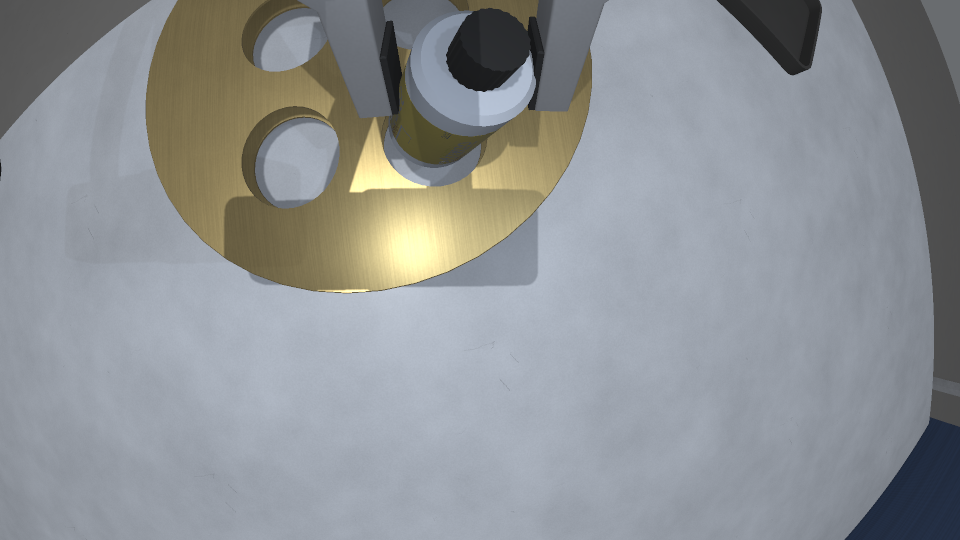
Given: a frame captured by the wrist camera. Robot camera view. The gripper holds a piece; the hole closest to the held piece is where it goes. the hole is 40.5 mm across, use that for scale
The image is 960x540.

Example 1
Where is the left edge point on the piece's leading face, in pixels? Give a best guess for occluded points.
[394, 118]
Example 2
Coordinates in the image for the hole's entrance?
[434, 134]
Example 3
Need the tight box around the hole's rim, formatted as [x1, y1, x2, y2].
[381, 85, 487, 186]
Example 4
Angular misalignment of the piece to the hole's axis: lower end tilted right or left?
Left
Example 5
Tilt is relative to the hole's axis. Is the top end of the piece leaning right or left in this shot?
Right.
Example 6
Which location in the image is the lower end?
[431, 126]
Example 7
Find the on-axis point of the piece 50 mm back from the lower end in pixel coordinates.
[473, 68]
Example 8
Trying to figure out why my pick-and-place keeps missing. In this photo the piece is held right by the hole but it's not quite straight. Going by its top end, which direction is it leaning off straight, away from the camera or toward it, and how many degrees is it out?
Away from the camera, 2°
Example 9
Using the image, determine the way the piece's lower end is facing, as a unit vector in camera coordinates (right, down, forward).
[-0.31, -0.04, 0.95]
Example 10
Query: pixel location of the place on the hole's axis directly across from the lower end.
[436, 125]
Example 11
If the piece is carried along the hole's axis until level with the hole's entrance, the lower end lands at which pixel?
[430, 134]
